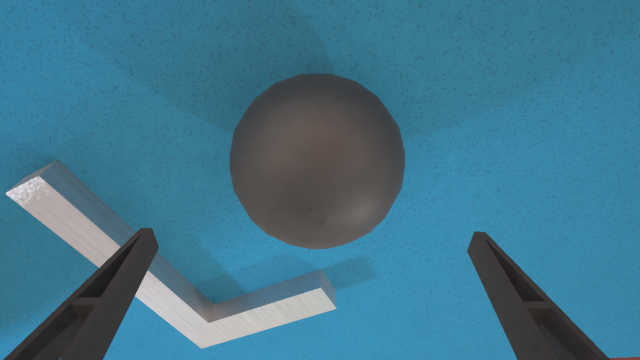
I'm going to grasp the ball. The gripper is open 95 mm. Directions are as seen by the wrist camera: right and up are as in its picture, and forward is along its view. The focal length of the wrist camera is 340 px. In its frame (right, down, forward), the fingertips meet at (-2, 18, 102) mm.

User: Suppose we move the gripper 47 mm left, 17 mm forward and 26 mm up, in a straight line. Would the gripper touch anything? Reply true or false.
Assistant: true
